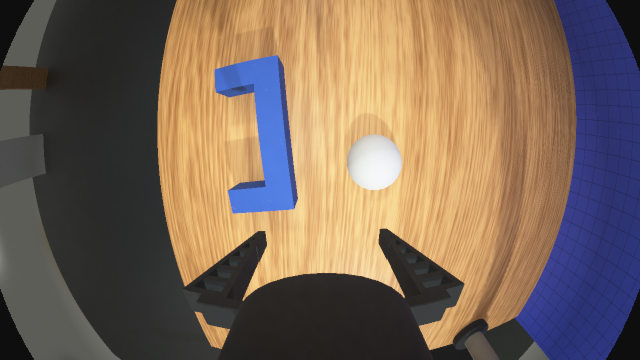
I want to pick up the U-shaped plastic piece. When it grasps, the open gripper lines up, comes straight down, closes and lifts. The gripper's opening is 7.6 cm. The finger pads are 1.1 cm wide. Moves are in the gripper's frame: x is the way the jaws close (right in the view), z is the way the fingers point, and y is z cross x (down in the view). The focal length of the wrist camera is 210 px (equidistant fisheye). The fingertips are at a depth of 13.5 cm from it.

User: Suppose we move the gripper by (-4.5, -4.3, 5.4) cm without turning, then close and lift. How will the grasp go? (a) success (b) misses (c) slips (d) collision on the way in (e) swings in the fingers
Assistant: b

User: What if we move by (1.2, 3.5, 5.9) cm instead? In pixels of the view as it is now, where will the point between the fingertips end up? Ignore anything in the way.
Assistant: (334, 240)

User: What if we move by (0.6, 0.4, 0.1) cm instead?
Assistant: (332, 242)

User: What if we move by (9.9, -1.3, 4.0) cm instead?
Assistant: (431, 197)

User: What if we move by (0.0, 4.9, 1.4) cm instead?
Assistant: (323, 281)

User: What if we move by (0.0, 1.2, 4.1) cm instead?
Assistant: (322, 228)

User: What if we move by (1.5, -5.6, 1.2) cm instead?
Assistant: (344, 151)

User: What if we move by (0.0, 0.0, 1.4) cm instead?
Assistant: (322, 229)

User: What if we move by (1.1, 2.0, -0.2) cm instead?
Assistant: (338, 264)
